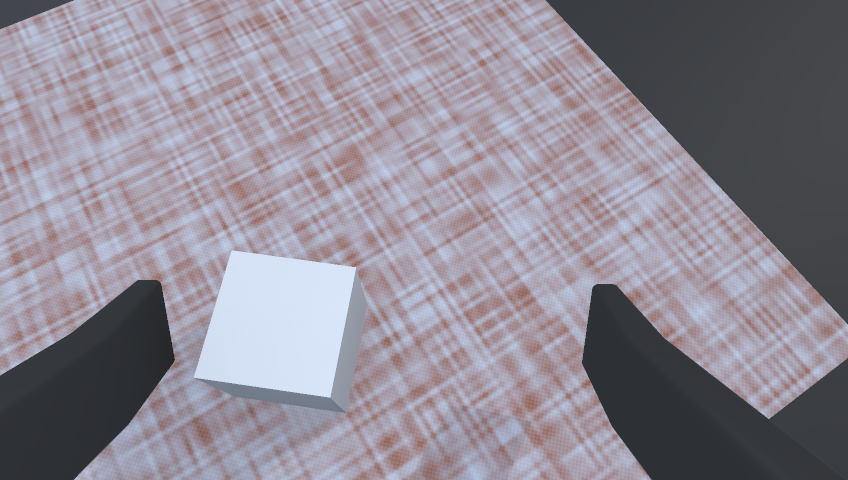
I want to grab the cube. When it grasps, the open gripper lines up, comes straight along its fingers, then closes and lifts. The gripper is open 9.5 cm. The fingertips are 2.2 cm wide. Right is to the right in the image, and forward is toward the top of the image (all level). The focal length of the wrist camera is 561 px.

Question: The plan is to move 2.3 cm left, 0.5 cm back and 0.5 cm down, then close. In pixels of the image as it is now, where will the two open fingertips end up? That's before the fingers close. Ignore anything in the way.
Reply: [74, 350] and [485, 353]

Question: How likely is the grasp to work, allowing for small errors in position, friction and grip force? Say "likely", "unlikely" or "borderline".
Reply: likely

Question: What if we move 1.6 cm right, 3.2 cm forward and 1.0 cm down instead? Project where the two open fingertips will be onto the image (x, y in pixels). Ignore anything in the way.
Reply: [265, 215] and [623, 219]

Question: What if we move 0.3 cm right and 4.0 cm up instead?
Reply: [84, 259] and [672, 264]

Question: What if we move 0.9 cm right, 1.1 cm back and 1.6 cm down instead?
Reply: [223, 383] and [608, 386]

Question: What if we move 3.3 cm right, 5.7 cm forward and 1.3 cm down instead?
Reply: [336, 141] and [664, 145]

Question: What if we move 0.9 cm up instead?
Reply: [151, 312] and [598, 316]
